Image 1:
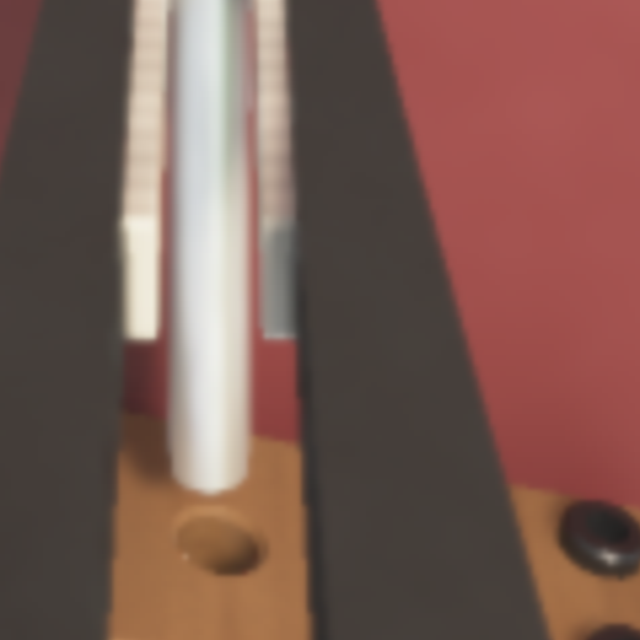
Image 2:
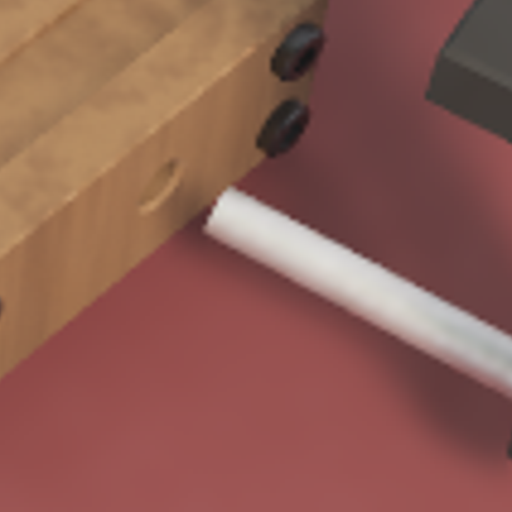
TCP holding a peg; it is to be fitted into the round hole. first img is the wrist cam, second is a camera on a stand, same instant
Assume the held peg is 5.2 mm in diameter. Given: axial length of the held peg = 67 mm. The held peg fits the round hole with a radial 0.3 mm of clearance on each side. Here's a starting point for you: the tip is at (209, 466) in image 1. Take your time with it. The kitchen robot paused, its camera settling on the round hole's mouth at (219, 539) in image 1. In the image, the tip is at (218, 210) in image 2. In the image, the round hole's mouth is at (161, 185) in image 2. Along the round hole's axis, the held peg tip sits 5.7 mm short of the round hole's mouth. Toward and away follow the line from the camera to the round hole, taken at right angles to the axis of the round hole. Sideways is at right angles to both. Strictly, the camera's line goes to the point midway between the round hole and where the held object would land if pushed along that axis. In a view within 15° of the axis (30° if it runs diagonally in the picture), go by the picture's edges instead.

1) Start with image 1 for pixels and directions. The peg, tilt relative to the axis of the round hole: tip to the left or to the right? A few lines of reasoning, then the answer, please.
Tip at (209, 466)
30 mm back along its center line: (209, 72)
If it were straight, that would be at (320, 94)
The difference has a component of 112.2 px to the left
At about 16.12 px/mm, that's 112.2 / 16.12 = 7.0 mm
Its tail end leans asin(7.0 / 30) = 13° that way, so its tip points to the right
So: Right

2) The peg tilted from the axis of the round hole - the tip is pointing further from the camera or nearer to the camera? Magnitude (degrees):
0°

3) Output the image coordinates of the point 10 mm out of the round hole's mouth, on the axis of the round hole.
(254, 425)

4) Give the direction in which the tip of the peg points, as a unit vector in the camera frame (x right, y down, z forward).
[0.00, 0.91, 0.41]

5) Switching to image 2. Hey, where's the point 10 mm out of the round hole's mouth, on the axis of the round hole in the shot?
(238, 246)

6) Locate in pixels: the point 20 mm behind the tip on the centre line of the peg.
(402, 309)

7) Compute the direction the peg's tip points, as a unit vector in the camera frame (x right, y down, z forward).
[-0.83, -0.45, 0.33]

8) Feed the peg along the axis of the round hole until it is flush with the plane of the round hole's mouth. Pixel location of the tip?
(174, 176)

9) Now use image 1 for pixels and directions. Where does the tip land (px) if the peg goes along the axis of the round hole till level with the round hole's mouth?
(190, 531)

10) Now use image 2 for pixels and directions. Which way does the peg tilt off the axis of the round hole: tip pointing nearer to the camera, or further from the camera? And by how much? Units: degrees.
9° nearer

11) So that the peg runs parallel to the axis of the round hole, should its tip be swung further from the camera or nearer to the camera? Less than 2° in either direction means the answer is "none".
Further
